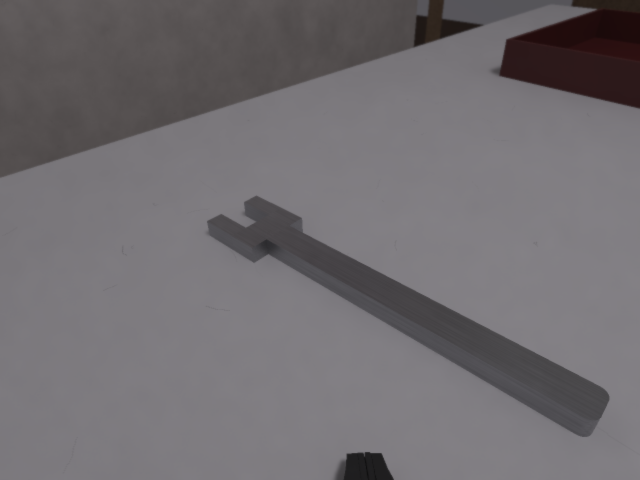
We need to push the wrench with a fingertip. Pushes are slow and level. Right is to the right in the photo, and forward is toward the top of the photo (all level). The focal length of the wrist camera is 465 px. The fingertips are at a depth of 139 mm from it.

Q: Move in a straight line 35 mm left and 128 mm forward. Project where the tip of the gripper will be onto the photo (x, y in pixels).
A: (279, 222)

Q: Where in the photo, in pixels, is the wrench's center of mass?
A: (354, 281)

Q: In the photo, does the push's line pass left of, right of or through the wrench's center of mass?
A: Left of it

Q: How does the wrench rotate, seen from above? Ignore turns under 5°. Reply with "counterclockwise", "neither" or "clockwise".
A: clockwise
